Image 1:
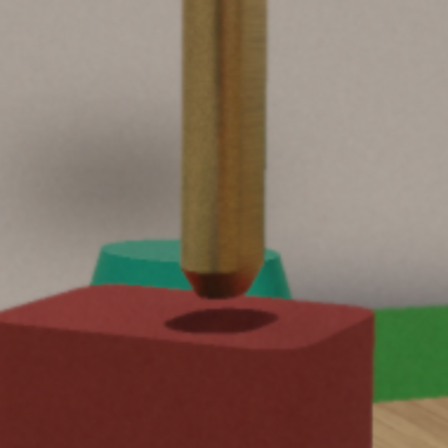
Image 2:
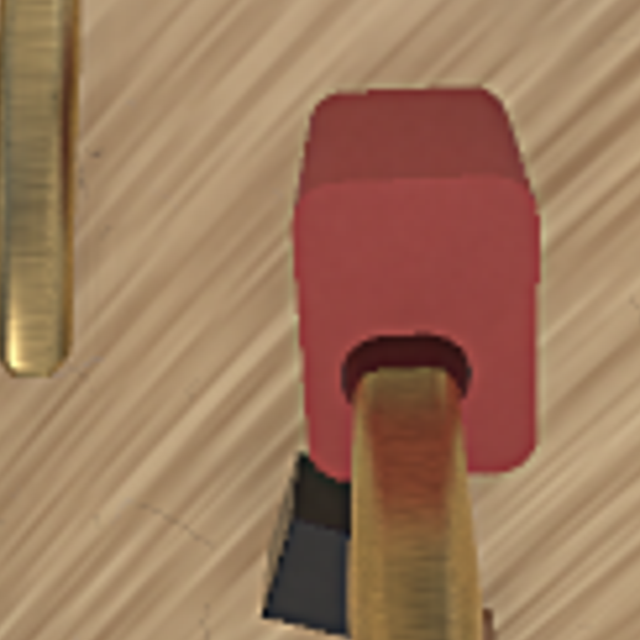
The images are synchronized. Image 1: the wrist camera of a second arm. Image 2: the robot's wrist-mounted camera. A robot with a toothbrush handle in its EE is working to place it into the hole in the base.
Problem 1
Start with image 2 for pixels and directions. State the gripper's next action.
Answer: It's lined up and straight, so guide it straight in.
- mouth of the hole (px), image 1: (222, 320)
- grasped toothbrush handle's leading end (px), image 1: (222, 293)
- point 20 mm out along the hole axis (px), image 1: (223, 171)
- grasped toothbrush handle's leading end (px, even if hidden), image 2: (406, 386)
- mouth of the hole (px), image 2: (405, 376)
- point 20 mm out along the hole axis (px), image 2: (408, 434)
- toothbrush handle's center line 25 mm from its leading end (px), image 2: (409, 462)
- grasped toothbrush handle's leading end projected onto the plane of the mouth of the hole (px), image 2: (405, 376)
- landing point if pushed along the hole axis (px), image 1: (222, 320)
